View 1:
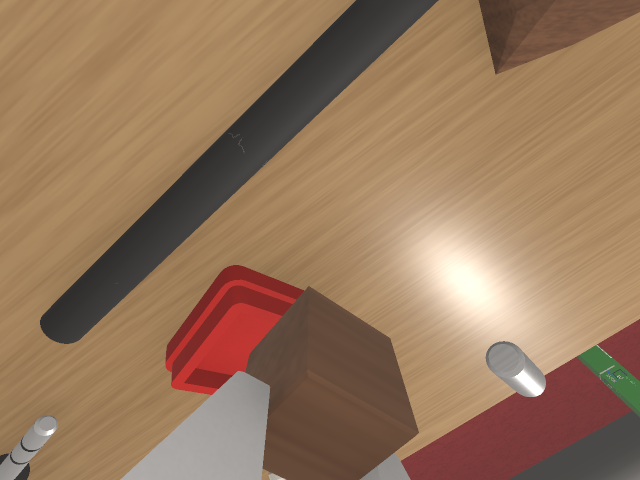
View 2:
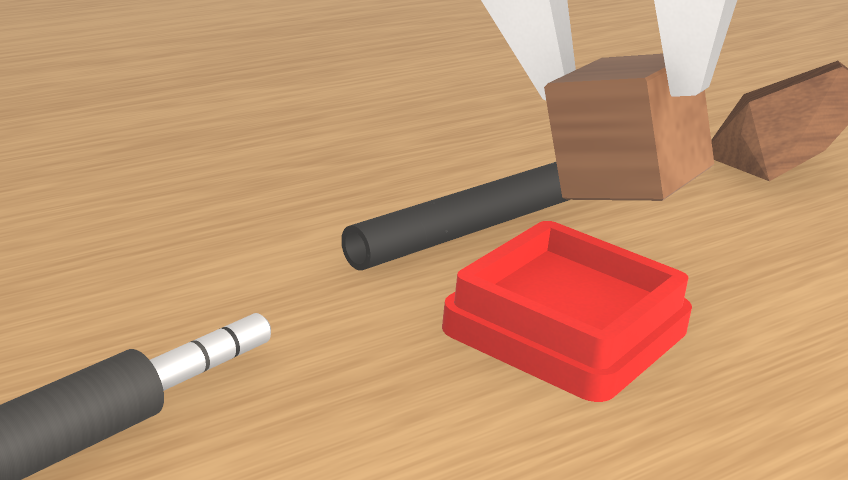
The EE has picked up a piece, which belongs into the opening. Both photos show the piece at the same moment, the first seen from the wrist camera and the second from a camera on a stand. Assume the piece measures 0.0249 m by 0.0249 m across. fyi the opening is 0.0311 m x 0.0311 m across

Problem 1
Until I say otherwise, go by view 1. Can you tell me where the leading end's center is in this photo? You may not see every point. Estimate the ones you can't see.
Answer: [319, 344]
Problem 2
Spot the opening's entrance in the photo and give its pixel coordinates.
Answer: [257, 360]
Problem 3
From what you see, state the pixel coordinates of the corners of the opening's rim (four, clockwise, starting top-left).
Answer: [240, 312], [325, 339], [270, 397], [183, 383]
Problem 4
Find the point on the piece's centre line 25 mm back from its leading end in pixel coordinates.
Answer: [321, 437]
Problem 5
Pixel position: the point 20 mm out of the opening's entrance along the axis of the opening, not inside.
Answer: [268, 425]
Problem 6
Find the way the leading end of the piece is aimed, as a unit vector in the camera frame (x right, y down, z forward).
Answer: [0.00, -0.41, 0.91]
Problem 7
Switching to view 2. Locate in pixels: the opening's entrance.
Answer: [574, 275]
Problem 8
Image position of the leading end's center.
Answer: [639, 183]
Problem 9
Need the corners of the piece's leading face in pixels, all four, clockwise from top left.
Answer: [567, 199], [618, 168], [710, 167], [662, 200]
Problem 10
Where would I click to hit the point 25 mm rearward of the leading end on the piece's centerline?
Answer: [622, 74]
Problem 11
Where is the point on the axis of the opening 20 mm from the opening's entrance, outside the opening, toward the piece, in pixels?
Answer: [587, 191]
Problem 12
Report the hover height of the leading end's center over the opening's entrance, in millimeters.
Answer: 13.6 mm
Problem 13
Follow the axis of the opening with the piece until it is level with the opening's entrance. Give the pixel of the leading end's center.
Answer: [629, 237]
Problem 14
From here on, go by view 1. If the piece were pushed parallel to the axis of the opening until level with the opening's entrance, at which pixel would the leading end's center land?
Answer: [305, 305]
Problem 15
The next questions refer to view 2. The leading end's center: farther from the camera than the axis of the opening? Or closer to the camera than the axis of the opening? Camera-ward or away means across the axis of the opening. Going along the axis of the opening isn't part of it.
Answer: farther
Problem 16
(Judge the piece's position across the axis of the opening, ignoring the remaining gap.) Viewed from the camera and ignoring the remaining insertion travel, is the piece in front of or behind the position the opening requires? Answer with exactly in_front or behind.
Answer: behind
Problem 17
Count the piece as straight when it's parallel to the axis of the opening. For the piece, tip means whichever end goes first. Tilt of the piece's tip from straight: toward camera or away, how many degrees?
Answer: Toward, 8°
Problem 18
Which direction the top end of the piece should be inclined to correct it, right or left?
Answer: It should be inclined to the right.
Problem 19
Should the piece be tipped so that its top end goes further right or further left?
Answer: right
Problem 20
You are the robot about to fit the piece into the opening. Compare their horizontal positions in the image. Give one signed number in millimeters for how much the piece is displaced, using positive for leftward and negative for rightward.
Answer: -10.4 mm
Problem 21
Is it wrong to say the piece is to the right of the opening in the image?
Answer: No
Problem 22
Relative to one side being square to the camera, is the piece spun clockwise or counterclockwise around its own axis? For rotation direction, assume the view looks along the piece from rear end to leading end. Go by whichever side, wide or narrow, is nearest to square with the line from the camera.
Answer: clockwise
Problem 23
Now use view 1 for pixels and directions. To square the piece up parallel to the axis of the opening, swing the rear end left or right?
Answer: right
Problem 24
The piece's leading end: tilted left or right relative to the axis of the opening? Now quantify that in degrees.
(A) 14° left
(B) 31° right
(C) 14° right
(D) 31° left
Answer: C
